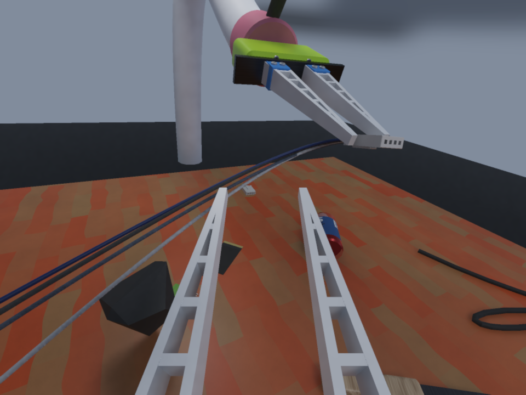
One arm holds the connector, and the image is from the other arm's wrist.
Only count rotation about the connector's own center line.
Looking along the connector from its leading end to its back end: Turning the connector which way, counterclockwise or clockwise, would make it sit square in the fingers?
counterclockwise
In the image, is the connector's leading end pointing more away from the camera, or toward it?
toward
